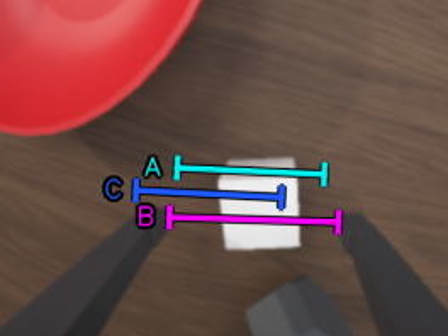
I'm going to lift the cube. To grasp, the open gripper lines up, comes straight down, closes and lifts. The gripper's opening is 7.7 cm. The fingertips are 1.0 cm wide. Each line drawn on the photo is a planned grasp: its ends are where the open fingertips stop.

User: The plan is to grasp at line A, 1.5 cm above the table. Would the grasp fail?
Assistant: No.
